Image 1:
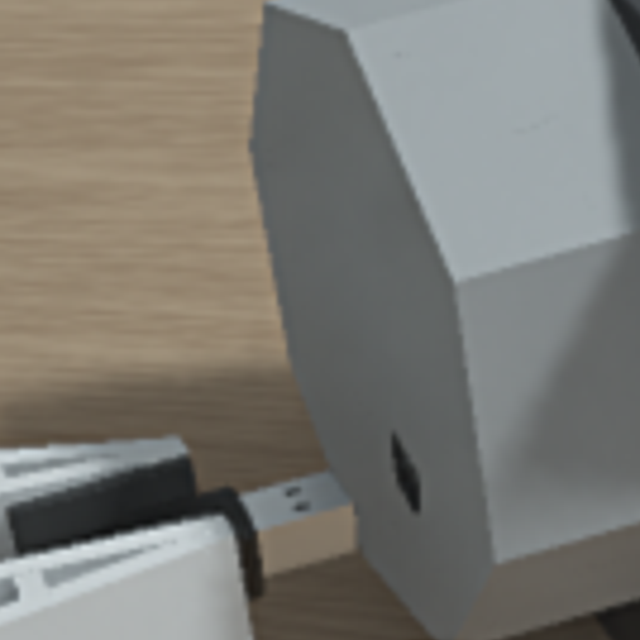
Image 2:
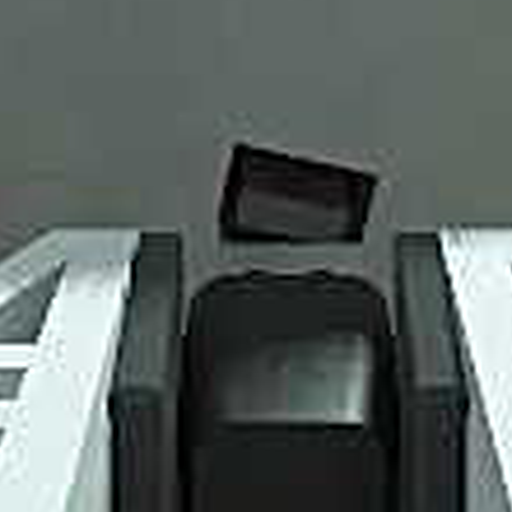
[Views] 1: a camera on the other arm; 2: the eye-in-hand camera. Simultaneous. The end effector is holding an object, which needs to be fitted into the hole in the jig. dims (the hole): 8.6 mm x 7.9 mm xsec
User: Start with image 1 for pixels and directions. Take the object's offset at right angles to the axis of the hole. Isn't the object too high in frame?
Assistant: No
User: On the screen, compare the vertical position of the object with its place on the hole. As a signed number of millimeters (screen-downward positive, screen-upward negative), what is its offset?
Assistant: +2.0 mm
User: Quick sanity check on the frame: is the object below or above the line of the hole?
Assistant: Below
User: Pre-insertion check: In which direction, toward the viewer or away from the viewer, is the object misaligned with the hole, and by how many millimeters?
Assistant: Away from the viewer, 1.6 mm
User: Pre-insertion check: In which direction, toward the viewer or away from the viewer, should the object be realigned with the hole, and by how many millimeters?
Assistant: Toward the viewer, 1.6 mm
